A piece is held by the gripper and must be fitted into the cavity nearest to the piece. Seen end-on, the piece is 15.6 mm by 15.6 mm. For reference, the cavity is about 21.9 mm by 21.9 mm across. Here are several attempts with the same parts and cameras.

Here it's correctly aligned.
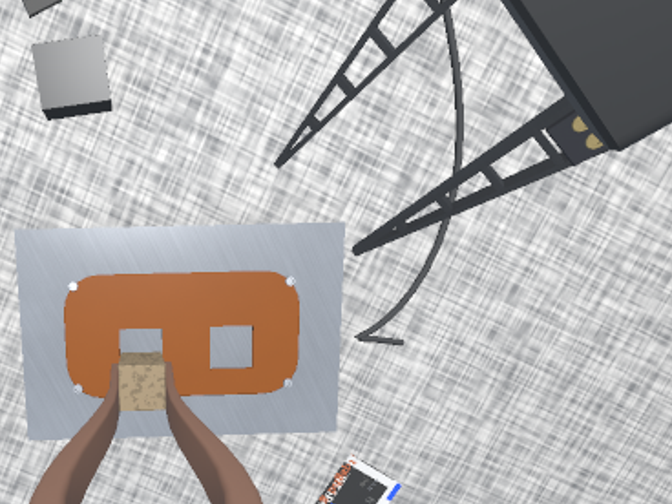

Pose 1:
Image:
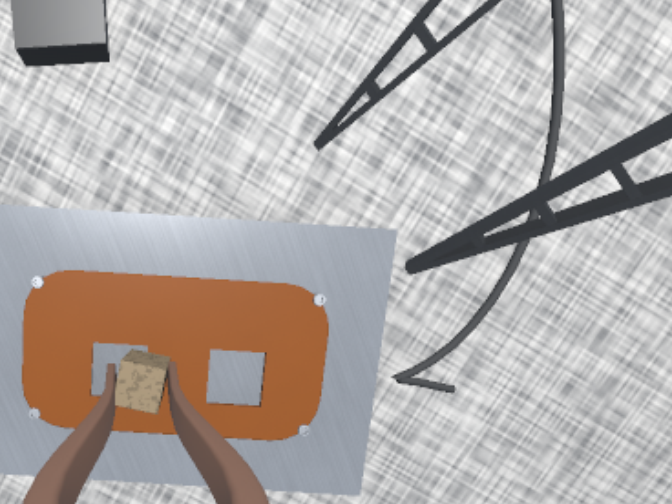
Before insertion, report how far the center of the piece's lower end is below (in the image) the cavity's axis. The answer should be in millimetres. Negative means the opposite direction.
-0.2
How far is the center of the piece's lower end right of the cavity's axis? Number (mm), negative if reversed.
+11.4

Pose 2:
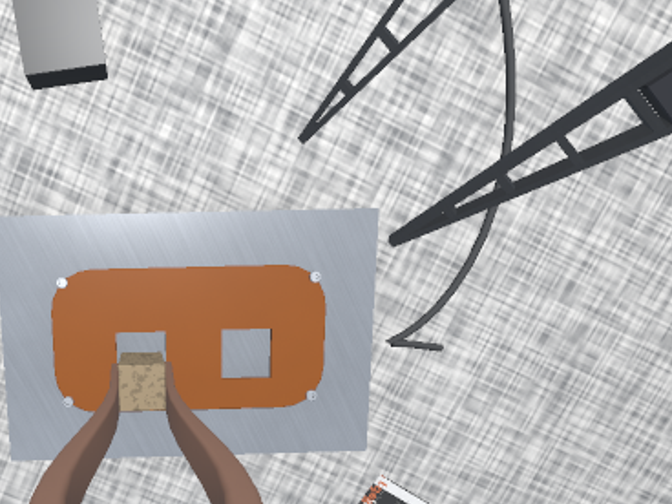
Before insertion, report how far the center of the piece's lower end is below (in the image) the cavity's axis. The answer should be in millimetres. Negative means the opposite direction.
+2.1
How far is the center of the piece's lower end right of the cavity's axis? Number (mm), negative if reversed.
+0.1

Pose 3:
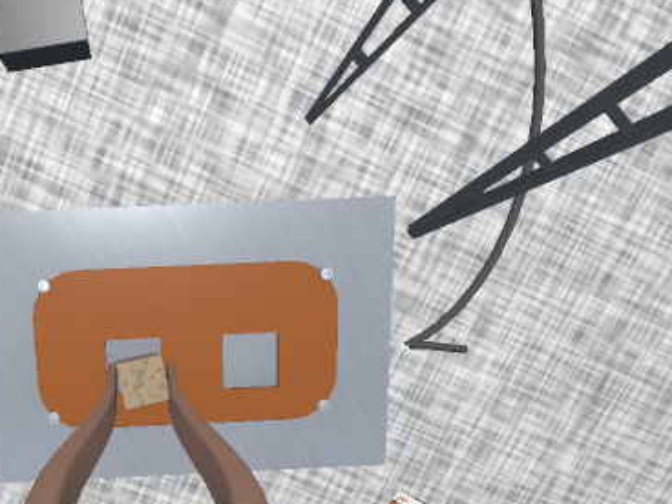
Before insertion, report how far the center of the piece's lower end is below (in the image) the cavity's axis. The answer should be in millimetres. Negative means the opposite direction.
+3.3
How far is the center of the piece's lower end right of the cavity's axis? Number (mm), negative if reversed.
+1.8

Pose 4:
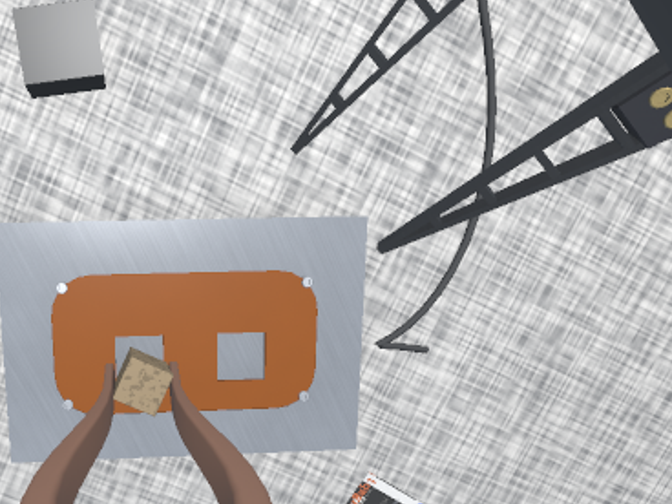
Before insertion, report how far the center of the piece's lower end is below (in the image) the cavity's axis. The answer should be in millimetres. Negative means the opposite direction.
0.0
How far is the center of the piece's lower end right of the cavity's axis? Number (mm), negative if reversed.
-0.5
